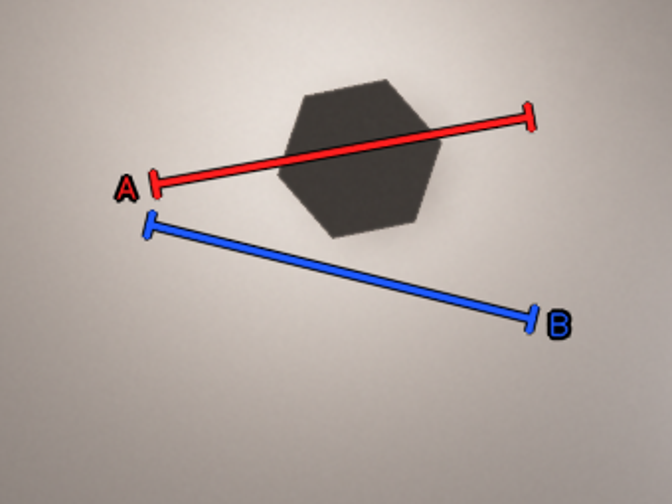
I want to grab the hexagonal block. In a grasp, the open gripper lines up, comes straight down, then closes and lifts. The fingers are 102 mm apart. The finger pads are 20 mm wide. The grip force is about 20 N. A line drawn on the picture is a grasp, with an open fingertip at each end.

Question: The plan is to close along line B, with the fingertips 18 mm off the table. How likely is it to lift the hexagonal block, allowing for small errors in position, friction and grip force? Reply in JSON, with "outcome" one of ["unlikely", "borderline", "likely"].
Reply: {"outcome": "unlikely"}
